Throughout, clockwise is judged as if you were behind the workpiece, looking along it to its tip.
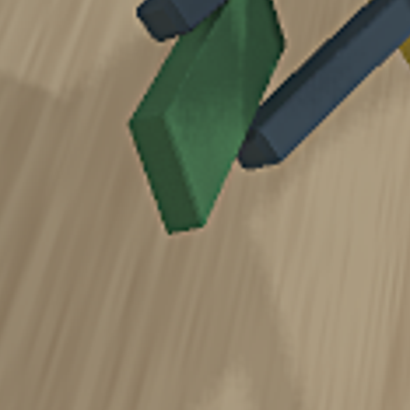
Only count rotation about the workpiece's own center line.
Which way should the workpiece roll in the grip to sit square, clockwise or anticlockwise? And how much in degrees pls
Clockwise, 16°
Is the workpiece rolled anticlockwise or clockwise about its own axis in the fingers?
Anticlockwise
